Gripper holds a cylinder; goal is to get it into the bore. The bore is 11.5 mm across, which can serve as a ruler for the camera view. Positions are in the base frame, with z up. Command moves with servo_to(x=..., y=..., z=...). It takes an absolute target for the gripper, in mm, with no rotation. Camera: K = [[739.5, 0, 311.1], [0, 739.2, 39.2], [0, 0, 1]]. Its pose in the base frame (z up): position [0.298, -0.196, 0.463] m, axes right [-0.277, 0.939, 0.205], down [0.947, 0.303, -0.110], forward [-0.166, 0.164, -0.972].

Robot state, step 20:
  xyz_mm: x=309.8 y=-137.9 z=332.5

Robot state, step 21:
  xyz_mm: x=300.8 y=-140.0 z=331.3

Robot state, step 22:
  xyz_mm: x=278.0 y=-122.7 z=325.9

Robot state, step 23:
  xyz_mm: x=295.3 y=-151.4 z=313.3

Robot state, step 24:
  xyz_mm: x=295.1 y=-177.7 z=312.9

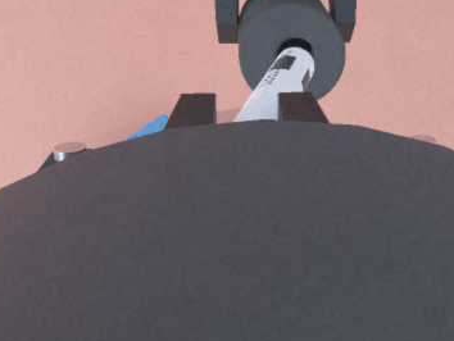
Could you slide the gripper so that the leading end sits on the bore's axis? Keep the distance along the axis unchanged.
servo_to(x=296.1, y=-175.7, z=312.5)
